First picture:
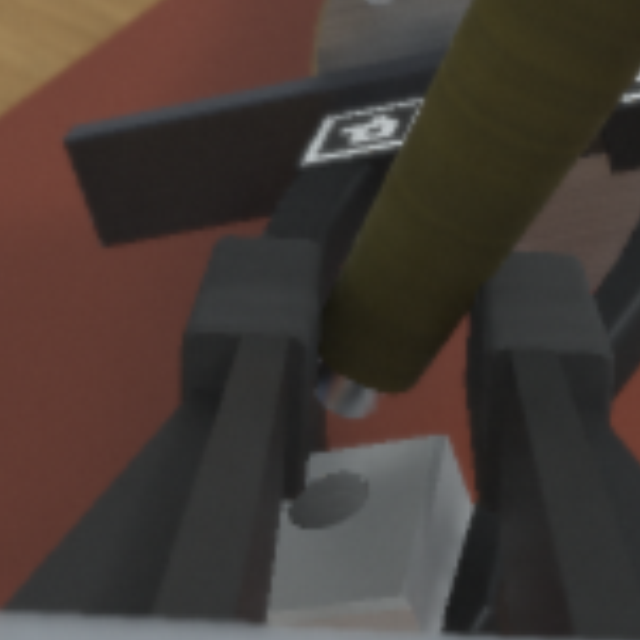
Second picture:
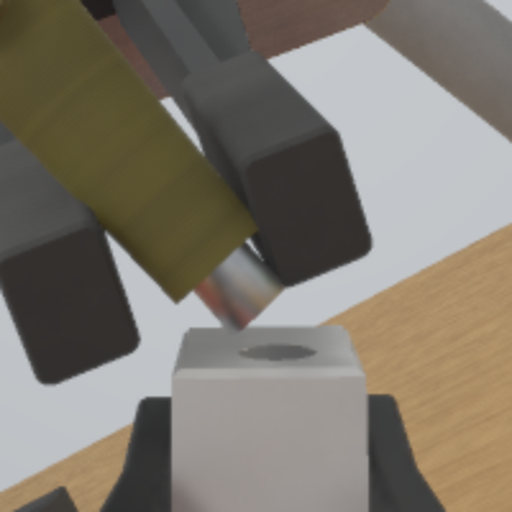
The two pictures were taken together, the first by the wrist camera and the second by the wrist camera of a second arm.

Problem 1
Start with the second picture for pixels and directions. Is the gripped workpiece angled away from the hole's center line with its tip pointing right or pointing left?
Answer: Right

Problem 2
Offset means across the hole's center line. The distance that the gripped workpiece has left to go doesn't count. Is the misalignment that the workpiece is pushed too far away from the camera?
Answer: No

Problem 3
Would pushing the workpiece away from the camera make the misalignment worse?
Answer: No

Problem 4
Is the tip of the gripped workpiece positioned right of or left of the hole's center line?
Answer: Left

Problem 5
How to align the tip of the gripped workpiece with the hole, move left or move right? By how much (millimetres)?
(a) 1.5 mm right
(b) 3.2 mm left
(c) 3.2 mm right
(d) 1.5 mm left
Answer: a

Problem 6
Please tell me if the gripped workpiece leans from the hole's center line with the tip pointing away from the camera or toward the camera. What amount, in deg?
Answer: Toward, 5.9°

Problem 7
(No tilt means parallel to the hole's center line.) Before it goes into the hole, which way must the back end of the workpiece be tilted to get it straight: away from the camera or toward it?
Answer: The back end must be tilted 5.9° toward the camera.
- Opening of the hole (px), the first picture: [327, 500]
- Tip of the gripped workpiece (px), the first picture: [343, 391]
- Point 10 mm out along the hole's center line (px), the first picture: [290, 406]
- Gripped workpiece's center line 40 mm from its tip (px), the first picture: [548, 46]
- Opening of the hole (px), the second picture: [277, 352]
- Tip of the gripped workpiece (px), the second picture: [259, 312]
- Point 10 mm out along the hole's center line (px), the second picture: [275, 242]
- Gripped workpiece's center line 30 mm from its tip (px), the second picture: [35, 57]
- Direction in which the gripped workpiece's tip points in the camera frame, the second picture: [0.67, 0.73, -0.15]
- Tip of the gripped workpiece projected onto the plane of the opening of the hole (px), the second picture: [260, 371]
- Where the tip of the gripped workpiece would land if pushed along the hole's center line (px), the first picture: [361, 436]

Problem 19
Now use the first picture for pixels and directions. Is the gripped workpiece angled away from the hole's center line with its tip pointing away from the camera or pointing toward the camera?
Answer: Away
